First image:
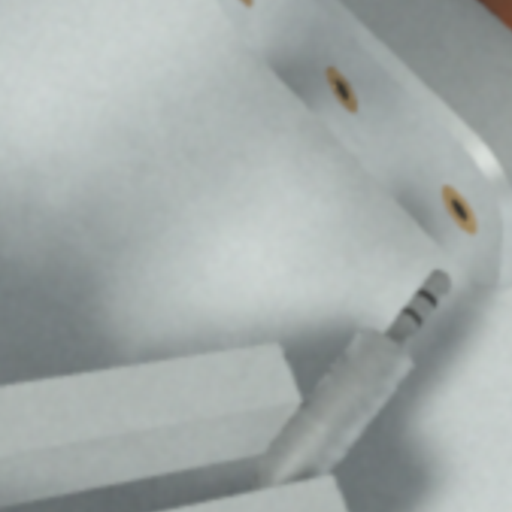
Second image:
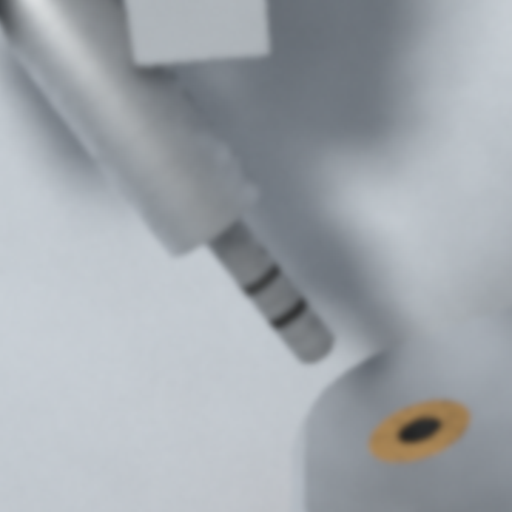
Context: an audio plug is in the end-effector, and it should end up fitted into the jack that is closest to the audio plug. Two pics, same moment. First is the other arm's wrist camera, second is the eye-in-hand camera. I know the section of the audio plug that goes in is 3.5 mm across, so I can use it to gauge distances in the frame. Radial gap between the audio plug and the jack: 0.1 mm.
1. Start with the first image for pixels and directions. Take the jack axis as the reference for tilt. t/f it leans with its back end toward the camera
true
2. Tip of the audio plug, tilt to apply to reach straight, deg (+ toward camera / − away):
5.1°
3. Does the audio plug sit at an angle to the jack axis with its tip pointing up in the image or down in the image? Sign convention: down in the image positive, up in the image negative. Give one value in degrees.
-16.2
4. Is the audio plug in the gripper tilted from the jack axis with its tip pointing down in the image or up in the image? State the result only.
Up
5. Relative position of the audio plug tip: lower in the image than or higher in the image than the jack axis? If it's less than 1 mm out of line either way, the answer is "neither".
Lower
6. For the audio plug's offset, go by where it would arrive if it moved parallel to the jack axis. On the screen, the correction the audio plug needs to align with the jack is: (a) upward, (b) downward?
(a) upward
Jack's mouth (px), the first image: [459, 209]
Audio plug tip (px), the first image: [444, 275]
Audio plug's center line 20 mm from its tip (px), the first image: [361, 381]
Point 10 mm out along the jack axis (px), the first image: [405, 245]
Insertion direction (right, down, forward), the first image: [0.77, -0.51, 0.37]
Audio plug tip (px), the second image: [321, 354]
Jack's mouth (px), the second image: [419, 430]
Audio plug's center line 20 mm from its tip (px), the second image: [168, 161]
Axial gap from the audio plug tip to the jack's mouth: 7.4 mm
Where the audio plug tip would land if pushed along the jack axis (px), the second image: [350, 427]
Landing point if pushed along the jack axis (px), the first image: [483, 249]
